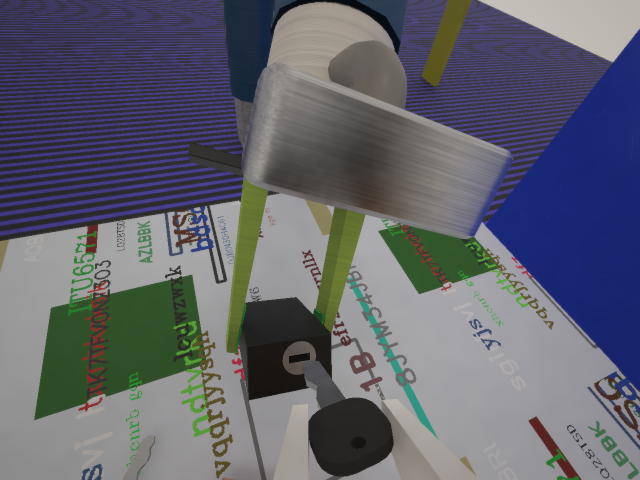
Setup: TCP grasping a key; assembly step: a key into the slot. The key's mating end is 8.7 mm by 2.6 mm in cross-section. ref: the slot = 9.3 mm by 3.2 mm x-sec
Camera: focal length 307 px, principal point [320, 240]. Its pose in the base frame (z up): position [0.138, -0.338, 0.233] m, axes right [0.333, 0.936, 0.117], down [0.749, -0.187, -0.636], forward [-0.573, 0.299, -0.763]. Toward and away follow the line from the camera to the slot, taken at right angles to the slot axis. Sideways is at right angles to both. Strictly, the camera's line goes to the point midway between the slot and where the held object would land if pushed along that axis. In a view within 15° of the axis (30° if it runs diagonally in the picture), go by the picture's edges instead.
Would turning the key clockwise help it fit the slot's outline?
Yes.
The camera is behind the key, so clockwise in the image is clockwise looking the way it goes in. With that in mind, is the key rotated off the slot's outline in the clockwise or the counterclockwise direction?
It's rotated off in the counterclockwise direction.
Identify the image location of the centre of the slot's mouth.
[299, 357]
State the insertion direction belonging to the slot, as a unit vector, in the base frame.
[-0.70, 0.00, -0.71]
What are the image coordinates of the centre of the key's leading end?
[307, 364]
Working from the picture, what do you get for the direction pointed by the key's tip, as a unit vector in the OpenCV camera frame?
[-0.32, -0.08, 0.94]
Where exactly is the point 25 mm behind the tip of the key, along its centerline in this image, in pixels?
[328, 399]
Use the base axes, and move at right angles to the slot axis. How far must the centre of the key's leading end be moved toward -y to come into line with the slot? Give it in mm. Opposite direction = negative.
1
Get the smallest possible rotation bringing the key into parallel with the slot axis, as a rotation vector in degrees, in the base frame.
[0, 0, 0]
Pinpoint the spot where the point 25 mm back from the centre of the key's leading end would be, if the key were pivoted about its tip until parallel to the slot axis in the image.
[328, 399]
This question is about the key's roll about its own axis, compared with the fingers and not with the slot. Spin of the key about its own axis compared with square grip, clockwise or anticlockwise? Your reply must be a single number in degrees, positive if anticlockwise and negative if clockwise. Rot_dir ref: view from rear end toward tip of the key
9
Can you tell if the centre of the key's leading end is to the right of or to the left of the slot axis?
Right
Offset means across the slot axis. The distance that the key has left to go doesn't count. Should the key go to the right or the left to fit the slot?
It should go to the left.
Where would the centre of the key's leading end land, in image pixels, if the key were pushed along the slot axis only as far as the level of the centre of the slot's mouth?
[301, 355]
